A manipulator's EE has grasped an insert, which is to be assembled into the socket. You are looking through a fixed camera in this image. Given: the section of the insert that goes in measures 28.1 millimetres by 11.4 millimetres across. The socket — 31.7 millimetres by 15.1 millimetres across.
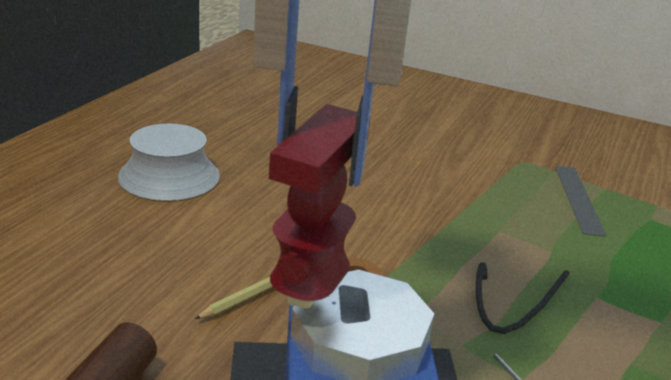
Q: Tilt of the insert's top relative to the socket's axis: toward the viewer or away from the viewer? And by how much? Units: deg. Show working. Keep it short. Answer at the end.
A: Tip at [308, 292]
50 mm back along its center line: [316, 208]
If it were straight, that would be at [315, 206]
The difference has a component of 2.4 px toward the viewer
At about 1.09 px/mm, that's 2.4 / 1.09 = 2.2 mm
Its top leans asin(2.2 / 50) = 3° that way, so its tip points away from the viewer
=> 3° toward

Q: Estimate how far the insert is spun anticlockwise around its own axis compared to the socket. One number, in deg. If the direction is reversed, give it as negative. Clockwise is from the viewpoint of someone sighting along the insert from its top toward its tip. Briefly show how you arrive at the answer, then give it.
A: Across its tip, its midline runs from [299, 289] to [318, 296]
Matched to the socket, that would run from [297, 292] to [319, 293]
So it's rolled about 26° clockwise
=> -26

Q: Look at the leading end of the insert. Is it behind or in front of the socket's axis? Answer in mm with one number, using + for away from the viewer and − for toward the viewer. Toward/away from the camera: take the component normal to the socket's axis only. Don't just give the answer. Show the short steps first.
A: Tip at [308, 292], socket at [354, 304]
Gap along the axis ≈ 7.0 mm
Pushed straight in, it lands at [307, 303]
Its miss has a component of 4.3 px toward the viewer
Scale that way ≈ 1.22 px/mm
Offset = 4.3 / 1.22 = 3.5 mm
=> -3.5

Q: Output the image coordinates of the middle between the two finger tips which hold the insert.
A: [320, 170]

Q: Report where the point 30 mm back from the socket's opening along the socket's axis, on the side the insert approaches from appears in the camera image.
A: [360, 254]

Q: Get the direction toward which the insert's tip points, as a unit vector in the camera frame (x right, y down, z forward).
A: [-0.09, 0.85, 0.52]

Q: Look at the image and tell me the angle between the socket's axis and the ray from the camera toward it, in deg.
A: 53

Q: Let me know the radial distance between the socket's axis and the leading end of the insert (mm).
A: 23.6
